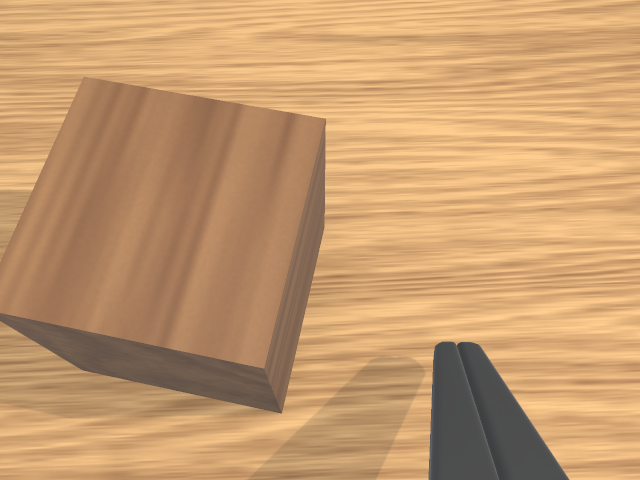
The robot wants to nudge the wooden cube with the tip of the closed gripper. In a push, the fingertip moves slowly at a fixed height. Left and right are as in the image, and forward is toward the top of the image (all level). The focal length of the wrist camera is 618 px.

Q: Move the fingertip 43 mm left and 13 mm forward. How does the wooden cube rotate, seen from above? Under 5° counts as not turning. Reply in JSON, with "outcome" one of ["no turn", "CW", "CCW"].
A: {"outcome": "no turn"}

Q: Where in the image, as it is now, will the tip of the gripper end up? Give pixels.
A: (264, 295)

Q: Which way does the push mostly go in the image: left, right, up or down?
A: left

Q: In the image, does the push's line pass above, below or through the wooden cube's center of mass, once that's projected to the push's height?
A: Through it
